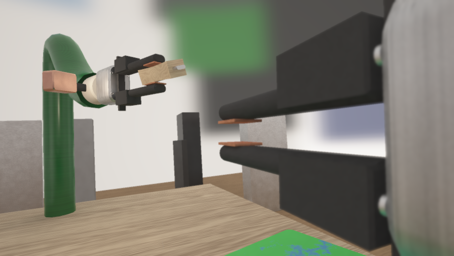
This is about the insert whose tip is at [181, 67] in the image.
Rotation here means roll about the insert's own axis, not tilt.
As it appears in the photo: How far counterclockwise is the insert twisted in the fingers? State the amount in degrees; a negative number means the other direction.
18

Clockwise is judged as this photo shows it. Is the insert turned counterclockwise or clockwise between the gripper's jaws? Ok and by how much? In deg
18 deg counterclockwise

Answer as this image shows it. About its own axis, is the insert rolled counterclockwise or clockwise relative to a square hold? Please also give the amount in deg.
18 deg counterclockwise
